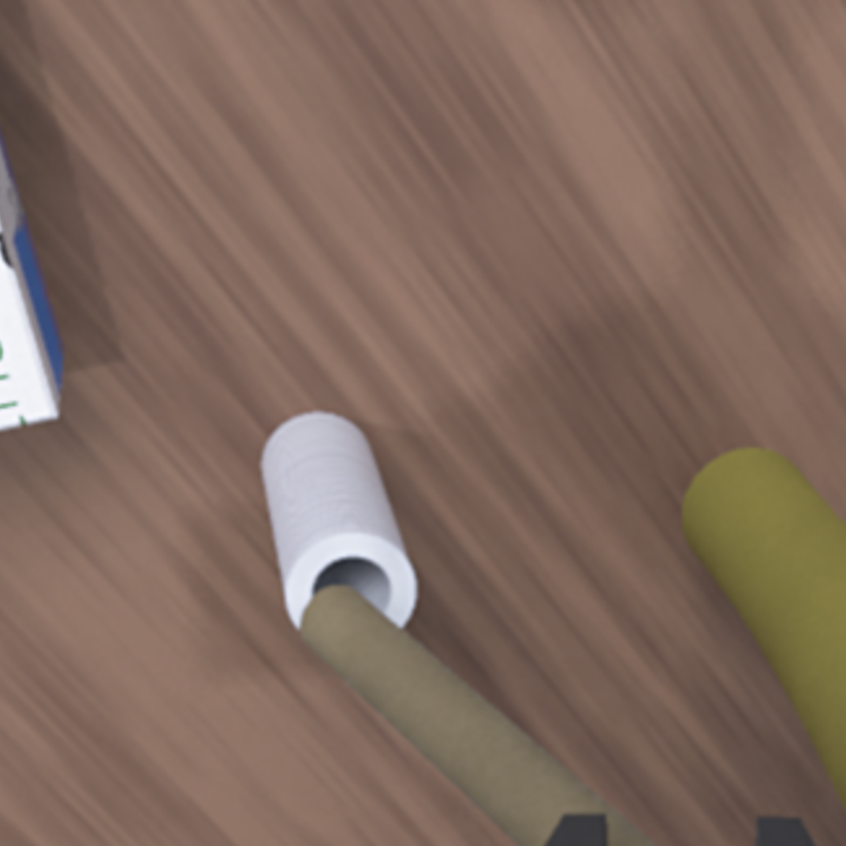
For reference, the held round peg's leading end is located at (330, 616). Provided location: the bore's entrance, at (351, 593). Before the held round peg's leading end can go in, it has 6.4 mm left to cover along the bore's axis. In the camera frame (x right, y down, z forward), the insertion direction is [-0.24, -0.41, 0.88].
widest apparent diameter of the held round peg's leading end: 57 px
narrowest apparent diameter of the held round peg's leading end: 48 px
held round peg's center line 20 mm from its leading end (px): (415, 692)
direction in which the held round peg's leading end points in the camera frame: [-0.53, -0.36, 0.77]
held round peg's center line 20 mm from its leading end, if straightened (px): (351, 703)
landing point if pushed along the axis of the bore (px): (325, 591)

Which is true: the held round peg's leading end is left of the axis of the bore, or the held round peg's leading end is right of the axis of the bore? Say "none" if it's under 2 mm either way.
left

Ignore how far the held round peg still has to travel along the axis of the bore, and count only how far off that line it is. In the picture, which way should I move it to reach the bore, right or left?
right

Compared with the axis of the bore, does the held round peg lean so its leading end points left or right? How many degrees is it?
18 degrees left

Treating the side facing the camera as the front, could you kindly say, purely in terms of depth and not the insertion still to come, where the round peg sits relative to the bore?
In front of it

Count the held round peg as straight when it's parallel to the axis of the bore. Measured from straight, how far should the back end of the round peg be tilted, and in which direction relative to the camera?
3°, toward the camera

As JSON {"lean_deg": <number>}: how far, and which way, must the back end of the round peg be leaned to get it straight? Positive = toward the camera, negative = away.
{"lean_deg": 3}
